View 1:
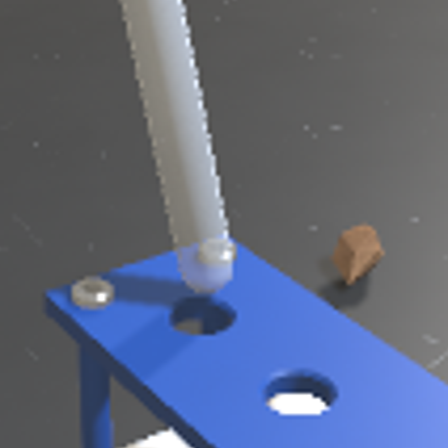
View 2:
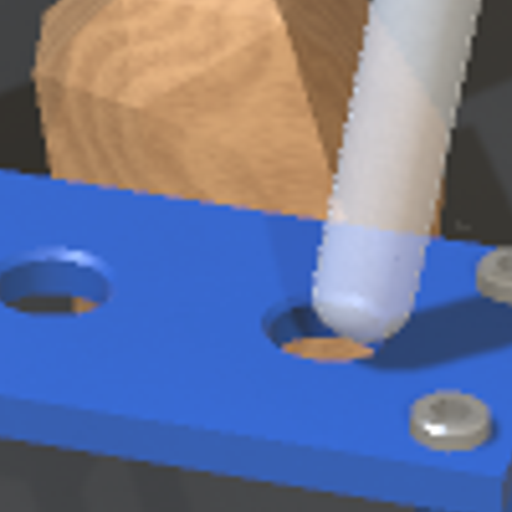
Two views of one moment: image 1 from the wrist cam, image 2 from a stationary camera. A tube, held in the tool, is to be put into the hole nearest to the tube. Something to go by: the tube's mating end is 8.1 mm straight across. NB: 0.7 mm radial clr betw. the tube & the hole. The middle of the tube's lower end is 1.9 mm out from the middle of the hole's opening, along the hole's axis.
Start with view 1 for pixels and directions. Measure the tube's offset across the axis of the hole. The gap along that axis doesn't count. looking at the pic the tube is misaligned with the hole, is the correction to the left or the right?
to the left
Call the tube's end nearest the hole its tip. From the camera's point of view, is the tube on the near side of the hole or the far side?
The far side.
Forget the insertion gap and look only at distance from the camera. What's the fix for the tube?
Move it toward the camera.
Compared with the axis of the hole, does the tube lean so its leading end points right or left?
right
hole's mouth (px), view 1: (200, 315)
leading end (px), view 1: (211, 288)
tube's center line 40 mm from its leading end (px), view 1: (161, 46)
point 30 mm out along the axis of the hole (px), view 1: (205, 134)
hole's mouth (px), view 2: (328, 326)
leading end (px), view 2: (354, 336)
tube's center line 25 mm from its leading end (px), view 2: (417, 41)
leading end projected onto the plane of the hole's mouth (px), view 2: (353, 357)
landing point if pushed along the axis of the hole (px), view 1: (210, 298)
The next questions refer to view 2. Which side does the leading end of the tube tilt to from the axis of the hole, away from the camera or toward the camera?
toward
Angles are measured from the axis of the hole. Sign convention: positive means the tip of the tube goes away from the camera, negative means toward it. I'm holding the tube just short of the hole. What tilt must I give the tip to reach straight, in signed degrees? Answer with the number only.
8
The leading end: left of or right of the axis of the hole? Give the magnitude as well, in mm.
right, 2 mm
